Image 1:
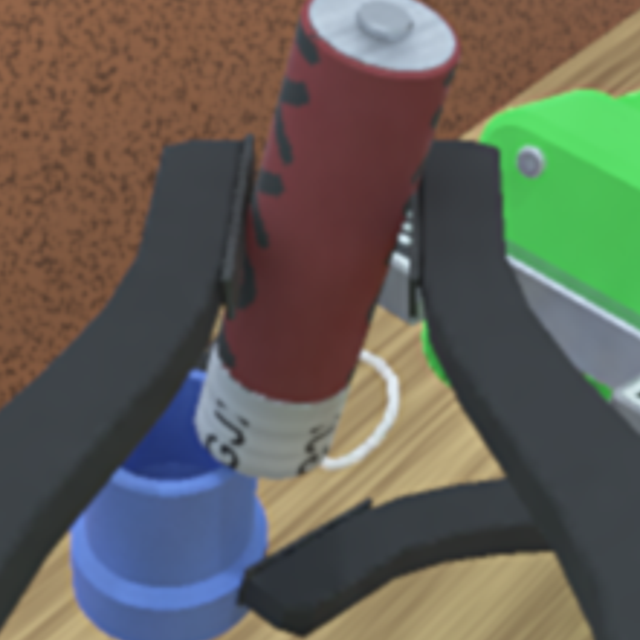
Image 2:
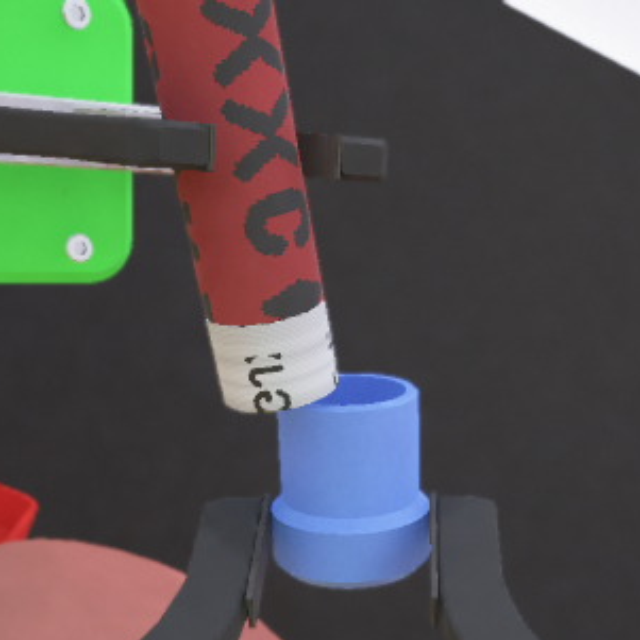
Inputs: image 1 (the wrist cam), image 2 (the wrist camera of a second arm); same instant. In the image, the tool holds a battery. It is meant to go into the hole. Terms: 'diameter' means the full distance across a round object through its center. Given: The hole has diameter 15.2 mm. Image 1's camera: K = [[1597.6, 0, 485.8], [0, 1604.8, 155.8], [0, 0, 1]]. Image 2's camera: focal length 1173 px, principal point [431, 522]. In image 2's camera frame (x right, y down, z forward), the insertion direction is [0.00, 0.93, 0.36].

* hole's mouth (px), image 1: [172, 426]
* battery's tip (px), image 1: [264, 429]
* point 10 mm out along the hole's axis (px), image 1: [173, 355]
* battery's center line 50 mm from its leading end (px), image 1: [382, 26]
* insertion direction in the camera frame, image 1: [-0.12, 0.81, 0.57]
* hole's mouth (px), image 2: [347, 389]
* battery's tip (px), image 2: [282, 392]
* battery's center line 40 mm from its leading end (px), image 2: [214, 49]
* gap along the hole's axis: 1.1 mm
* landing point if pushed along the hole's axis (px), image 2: [282, 401]
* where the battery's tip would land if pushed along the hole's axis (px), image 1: [263, 437]

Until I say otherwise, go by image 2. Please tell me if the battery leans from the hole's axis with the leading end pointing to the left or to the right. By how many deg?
right, 8 deg

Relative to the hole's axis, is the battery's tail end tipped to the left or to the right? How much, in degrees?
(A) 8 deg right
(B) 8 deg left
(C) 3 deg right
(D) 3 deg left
B

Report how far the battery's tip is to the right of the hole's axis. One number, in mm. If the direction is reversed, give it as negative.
-8.3

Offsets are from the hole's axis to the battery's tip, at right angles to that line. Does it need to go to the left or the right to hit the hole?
right

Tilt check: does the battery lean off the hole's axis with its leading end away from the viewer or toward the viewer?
away

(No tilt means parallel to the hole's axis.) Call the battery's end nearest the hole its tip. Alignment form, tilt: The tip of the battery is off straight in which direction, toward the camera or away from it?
The tip is off straight by 5° away from the camera.

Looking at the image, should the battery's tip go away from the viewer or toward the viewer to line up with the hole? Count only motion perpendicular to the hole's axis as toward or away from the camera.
away

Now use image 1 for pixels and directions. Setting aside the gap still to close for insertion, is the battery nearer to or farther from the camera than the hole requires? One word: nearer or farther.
nearer

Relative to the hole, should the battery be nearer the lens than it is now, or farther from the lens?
Farther
